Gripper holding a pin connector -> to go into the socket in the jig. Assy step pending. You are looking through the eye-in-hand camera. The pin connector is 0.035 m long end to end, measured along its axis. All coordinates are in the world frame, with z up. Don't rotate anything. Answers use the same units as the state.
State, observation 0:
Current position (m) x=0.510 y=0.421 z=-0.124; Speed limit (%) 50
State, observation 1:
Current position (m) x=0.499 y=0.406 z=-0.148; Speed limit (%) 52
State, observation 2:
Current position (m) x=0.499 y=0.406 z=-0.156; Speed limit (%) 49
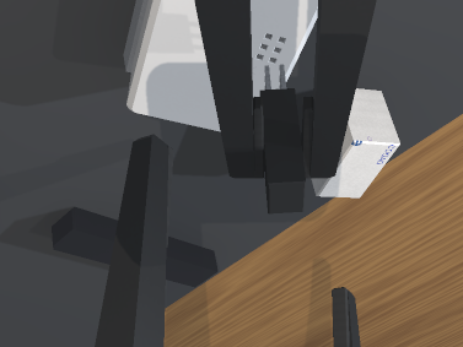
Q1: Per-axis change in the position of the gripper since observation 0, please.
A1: x=-0.011 y=-0.015 z=-0.032
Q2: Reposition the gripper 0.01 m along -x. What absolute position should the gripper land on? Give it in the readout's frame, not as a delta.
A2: x=0.489 y=0.406 z=-0.156
